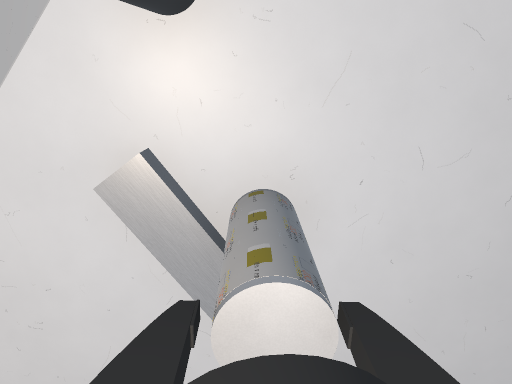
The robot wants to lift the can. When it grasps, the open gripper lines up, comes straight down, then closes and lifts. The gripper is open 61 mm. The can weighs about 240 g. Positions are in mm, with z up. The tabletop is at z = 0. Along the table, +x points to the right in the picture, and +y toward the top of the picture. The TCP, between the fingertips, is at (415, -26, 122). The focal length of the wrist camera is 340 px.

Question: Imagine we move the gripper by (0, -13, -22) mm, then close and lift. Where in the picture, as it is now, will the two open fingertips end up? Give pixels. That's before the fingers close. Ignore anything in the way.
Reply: (206, 305) and (324, 306)

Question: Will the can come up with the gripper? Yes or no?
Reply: Yes
